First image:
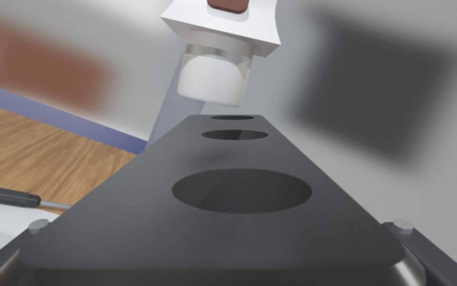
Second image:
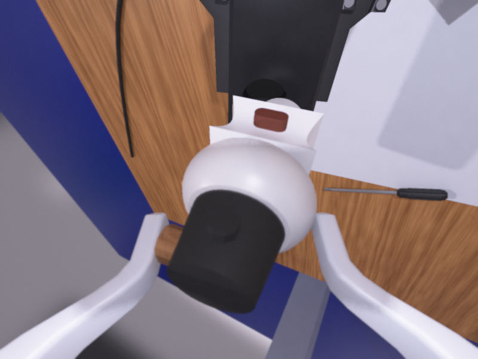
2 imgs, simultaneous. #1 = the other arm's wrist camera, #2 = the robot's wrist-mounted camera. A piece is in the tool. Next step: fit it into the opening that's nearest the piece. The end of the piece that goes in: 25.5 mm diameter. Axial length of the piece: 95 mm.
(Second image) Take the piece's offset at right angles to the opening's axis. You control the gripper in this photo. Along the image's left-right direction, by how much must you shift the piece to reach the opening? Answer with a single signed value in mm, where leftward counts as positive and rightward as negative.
+10 mm
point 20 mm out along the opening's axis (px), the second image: (262, 120)
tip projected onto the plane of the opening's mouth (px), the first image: (209, 133)
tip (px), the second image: (280, 119)
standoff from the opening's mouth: 13 mm
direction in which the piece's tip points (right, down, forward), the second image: [0.32, -0.66, 0.68]
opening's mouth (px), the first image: (234, 134)
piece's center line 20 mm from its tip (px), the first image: (220, 48)
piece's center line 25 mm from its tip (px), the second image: (269, 146)
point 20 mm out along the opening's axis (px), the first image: (234, 81)
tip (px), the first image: (209, 100)
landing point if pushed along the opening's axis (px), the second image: (280, 107)
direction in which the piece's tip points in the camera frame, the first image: [-0.22, 0.96, 0.16]
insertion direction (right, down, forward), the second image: [0.11, -0.69, 0.72]

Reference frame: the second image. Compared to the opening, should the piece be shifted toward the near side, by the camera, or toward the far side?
Toward the near side, 4 mm.

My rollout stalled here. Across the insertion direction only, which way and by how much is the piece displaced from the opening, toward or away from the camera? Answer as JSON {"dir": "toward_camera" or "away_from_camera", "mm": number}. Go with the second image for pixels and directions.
{"dir": "away_from_camera", "mm": 4}
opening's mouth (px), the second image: (263, 101)
